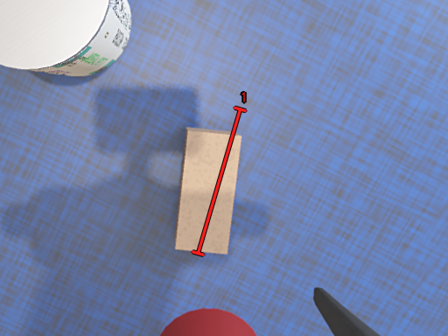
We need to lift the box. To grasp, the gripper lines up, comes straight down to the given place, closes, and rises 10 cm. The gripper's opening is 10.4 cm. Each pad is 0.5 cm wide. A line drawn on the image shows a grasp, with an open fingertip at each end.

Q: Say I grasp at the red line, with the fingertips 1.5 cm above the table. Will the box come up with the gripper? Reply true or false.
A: true
